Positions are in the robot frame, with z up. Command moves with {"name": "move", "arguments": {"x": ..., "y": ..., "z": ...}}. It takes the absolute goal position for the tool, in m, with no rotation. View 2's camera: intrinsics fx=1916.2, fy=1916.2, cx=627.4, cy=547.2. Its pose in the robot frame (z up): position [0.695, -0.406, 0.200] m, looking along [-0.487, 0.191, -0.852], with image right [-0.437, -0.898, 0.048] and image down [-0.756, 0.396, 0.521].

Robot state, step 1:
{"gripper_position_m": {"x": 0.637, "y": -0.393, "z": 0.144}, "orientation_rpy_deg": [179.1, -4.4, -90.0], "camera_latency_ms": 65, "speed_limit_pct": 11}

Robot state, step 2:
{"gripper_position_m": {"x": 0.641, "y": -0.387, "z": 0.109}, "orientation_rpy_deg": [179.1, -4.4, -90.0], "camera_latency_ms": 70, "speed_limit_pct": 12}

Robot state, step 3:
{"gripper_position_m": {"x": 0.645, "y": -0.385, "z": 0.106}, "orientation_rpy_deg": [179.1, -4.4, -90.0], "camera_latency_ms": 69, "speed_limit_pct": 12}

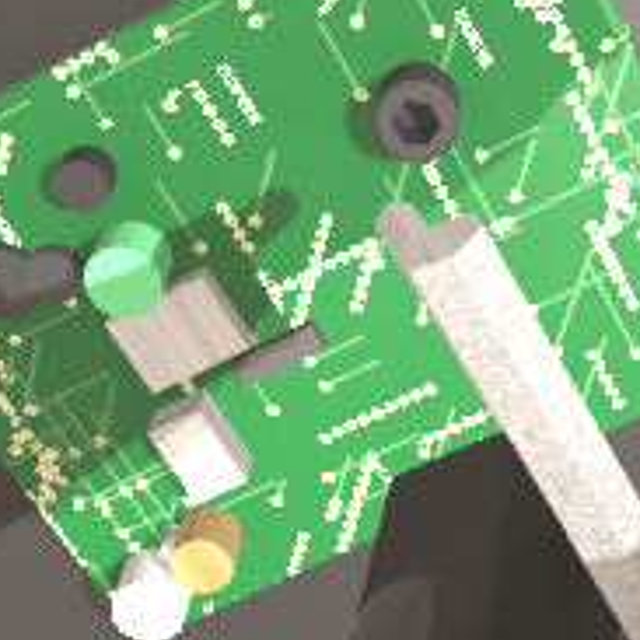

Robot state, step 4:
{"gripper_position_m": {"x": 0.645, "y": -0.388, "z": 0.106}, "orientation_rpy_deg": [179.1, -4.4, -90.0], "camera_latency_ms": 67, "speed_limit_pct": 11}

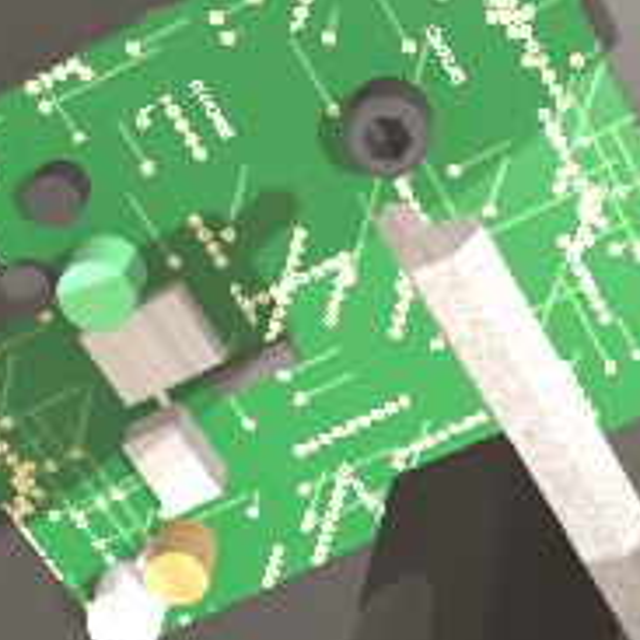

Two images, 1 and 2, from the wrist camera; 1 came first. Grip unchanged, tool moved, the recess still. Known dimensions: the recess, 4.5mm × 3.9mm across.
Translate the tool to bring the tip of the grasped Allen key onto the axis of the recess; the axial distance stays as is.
{"name": "move", "arguments": {"x": 0.647, "y": -0.387, "z": 0.106}}

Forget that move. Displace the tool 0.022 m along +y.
{"name": "move", "arguments": {"x": 0.645, "y": -0.366, "z": 0.106}}
